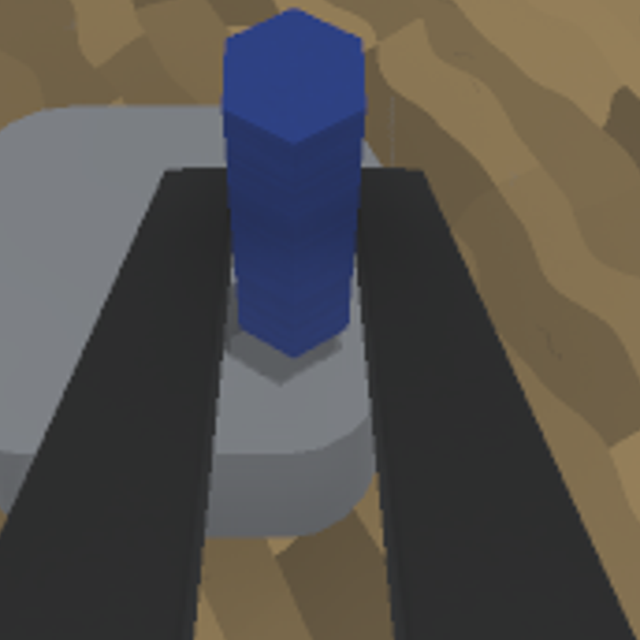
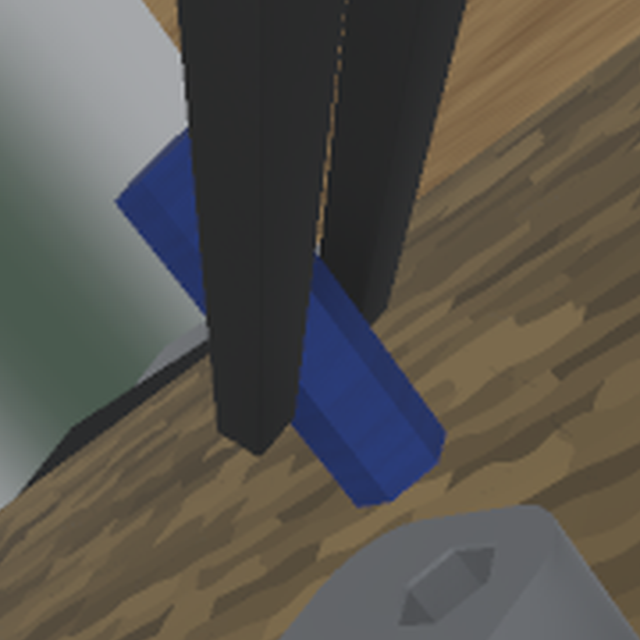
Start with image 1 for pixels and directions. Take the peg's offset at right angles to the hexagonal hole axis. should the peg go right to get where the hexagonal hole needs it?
no

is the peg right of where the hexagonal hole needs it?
yes

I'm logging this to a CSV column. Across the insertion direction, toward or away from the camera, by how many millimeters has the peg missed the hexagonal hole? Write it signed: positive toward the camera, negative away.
4.4
